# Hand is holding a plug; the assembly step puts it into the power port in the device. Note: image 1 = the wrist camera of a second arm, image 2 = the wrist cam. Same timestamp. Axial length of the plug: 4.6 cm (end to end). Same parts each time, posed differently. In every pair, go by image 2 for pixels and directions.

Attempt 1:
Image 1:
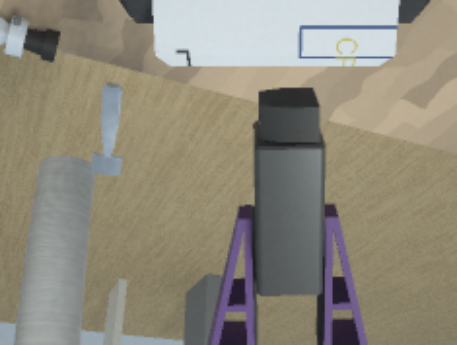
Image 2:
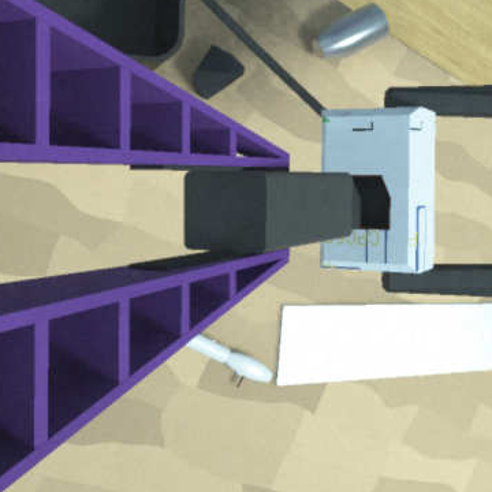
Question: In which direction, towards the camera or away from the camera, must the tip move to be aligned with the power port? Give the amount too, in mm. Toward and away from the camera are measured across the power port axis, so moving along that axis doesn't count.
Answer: Towards, 3 mm

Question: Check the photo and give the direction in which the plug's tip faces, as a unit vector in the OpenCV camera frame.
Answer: [0.37, 0.00, 0.93]

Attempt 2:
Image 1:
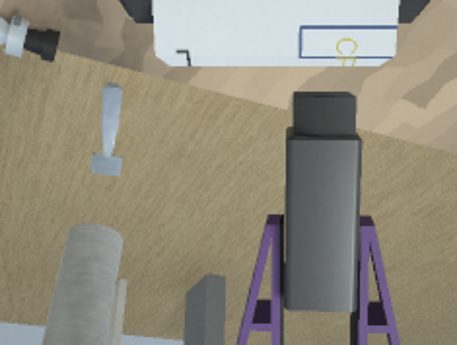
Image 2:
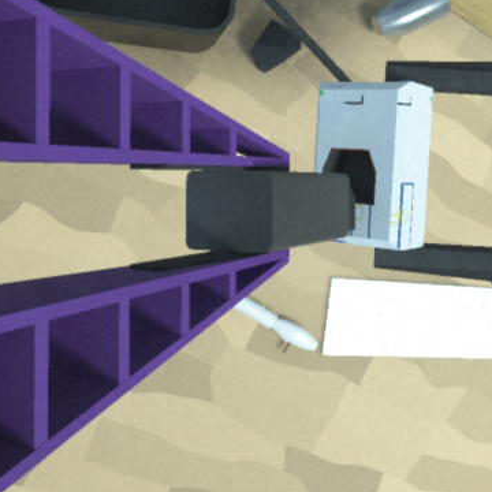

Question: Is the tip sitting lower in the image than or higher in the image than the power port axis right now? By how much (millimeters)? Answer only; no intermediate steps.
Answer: Lower, 8 mm

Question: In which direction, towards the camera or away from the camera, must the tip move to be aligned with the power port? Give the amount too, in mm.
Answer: Towards, 1 mm

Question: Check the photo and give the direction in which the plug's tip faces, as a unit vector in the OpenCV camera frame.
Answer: [0.31, 0.01, 0.95]

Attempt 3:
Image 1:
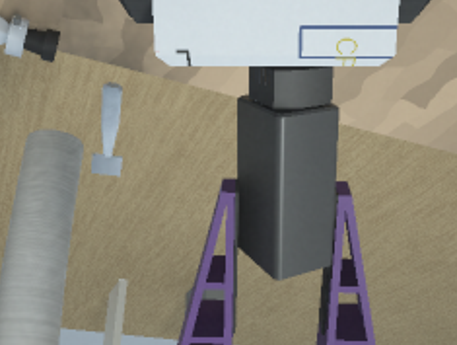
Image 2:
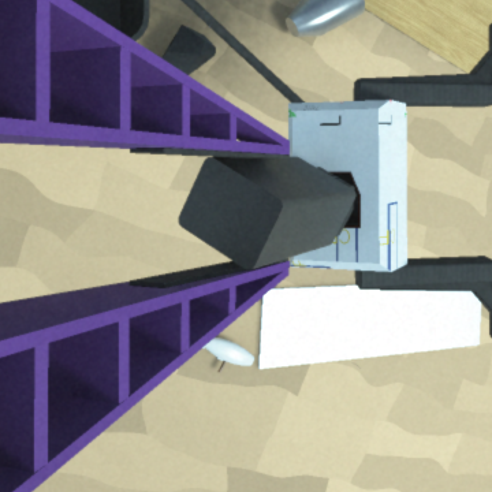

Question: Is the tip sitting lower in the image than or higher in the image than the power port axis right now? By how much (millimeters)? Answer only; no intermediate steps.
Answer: 0 mm

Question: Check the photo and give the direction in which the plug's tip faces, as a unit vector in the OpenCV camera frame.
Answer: [0.30, -0.03, 0.95]

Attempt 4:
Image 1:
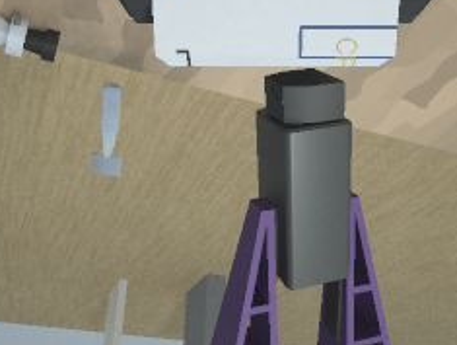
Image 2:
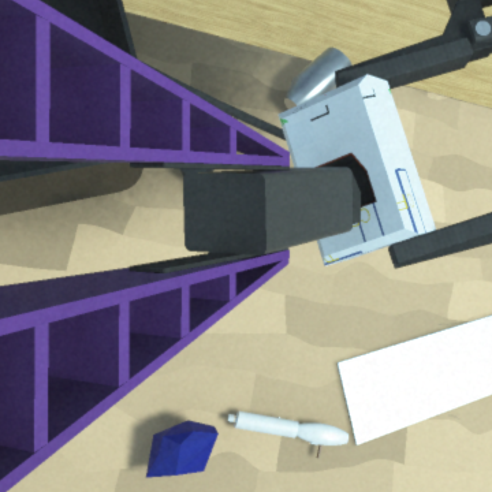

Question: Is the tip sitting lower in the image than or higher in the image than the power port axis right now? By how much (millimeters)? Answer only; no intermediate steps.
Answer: Lower, 3 mm

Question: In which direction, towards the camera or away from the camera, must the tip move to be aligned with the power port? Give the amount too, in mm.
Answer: 0 mm

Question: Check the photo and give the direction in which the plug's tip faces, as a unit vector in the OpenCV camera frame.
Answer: [0.37, -0.04, 0.93]
